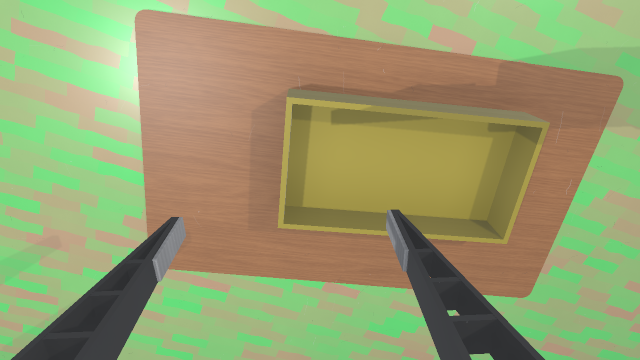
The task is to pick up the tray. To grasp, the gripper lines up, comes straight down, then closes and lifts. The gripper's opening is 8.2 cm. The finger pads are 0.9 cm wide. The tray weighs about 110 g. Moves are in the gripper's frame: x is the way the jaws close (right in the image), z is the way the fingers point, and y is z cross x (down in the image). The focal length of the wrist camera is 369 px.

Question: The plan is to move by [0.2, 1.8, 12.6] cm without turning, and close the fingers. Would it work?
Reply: Yes.
